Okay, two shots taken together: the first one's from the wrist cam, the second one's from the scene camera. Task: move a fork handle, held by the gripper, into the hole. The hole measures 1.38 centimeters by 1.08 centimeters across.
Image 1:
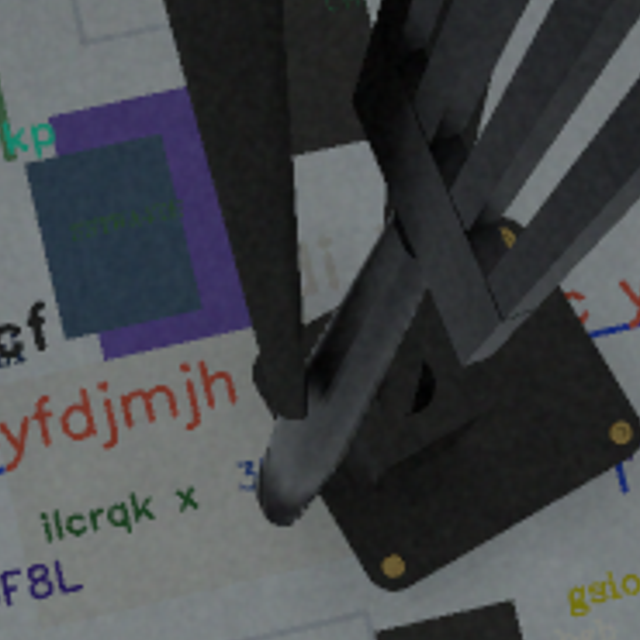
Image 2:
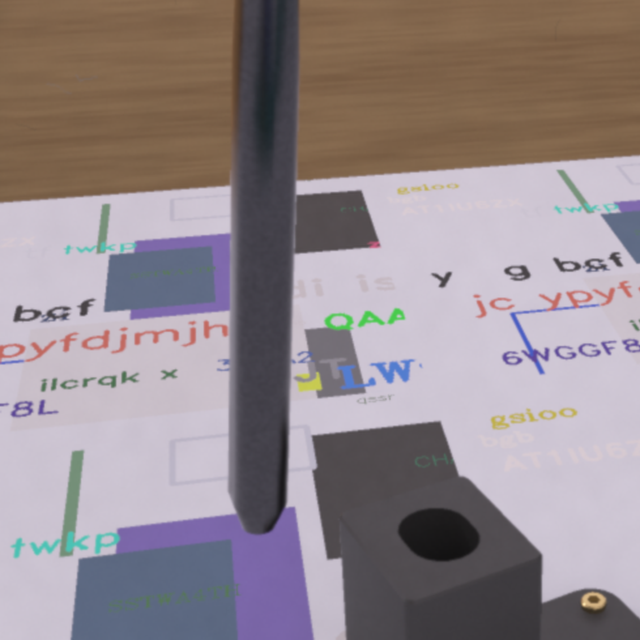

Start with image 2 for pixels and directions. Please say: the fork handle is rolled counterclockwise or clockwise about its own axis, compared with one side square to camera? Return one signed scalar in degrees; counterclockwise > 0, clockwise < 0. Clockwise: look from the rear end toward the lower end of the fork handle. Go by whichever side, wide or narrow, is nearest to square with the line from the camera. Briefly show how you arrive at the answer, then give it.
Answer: Across its lower end, its midline runs from (241, 524) to (273, 519)
Square to the camera, that would run from (240, 522) to (273, 521)
So it's rolled about 12° counterclockwise
Final answer: 12
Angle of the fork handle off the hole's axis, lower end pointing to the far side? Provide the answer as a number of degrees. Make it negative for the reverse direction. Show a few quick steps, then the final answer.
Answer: If it were straight, the fork handle would be seen about 55° from end-on
It's seen about 57° from end-on
Its rear end leans 57 - 55 = 2° to the far side, so its lower end points to the near side
Final answer: -2
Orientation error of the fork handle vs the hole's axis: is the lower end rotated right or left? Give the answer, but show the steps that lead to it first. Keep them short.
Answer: Lower end at (257, 521)
50 mm back along its center line: (264, 146)
If it were straight, that would be at (225, 150)
The difference has a component of 37.6 px right
At about 9.0 px/mm, that's 37.6 / 9.0 = 4.2 mm
Its rear end leans asin(4.2 / 50) = 5° that way, so its lower end points left
Final answer: left
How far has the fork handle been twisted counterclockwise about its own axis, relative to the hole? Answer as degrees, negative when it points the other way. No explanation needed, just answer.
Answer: -8
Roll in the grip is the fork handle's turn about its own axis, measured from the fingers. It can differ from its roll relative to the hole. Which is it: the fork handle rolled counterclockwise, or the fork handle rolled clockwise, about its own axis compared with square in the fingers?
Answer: counterclockwise
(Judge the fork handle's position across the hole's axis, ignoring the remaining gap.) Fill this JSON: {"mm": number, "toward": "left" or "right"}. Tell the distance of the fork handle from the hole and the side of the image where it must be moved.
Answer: {"mm": 24.5, "toward": "right"}
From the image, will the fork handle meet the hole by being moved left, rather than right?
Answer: No
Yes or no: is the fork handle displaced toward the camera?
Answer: Yes
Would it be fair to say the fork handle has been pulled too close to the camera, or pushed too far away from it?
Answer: pulled
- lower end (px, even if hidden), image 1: (277, 500)
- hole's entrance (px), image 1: (400, 377)
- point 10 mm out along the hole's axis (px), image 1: (406, 365)
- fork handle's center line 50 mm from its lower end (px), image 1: (308, 440)
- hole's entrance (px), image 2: (438, 533)
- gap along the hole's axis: 18.5 mm
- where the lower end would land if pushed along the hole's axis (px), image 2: (266, 638)
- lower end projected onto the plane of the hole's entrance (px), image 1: (277, 511)
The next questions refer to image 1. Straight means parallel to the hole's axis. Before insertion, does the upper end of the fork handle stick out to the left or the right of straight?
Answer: right
